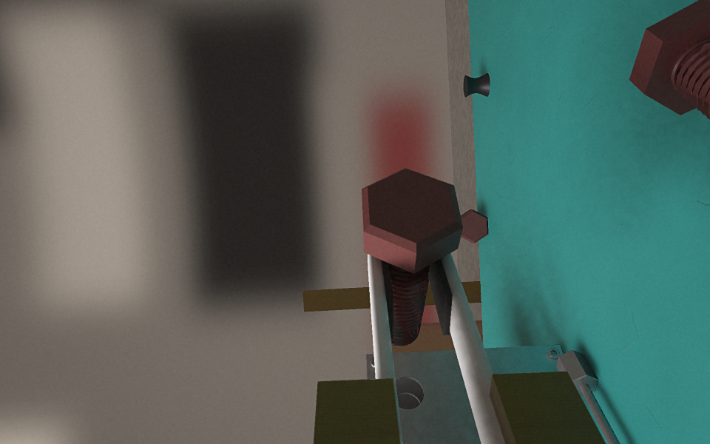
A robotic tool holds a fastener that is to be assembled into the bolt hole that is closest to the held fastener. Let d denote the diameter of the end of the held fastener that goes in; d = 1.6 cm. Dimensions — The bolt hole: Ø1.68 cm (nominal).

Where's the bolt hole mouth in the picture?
(407, 392)
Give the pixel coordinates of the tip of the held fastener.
(398, 327)
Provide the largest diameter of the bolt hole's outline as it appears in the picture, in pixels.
34 px
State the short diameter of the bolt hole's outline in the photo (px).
32 px
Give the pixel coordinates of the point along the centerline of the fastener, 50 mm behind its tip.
(406, 250)
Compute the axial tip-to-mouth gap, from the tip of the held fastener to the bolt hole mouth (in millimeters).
83.5 mm
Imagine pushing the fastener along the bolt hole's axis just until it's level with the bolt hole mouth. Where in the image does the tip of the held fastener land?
(396, 404)
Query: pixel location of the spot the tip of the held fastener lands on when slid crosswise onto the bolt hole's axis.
(413, 313)
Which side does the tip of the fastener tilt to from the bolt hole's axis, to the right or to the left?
left
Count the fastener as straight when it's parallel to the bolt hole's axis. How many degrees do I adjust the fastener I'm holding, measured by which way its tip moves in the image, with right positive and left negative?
2°
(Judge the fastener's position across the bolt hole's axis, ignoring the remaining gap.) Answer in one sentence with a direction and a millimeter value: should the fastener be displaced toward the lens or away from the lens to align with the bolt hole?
It should be displaced 6.5 mm away from the lens.
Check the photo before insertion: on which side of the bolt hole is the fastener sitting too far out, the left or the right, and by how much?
The left, 5.3 mm
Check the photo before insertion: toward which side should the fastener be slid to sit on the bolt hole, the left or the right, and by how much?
The right, 5.3 mm
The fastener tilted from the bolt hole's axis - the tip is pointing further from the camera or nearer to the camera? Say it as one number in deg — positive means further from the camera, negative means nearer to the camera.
1
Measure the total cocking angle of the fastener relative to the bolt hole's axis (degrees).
2°
